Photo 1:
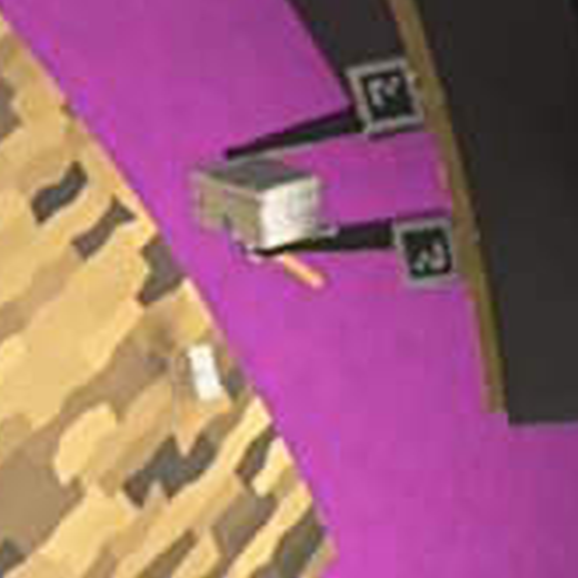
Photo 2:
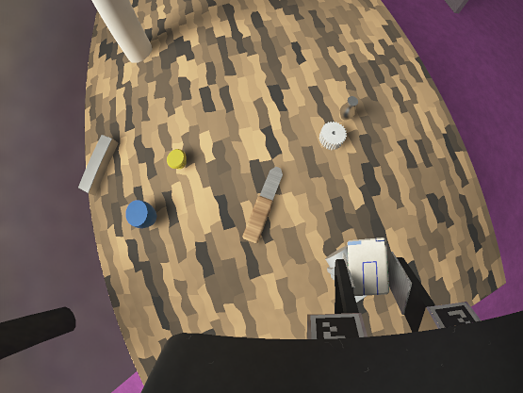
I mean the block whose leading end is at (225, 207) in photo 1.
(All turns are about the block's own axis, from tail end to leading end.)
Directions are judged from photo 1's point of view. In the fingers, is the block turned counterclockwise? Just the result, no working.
No
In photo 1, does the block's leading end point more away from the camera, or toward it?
Toward
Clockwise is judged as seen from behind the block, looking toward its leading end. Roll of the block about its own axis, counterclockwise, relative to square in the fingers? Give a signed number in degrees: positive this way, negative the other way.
18.5
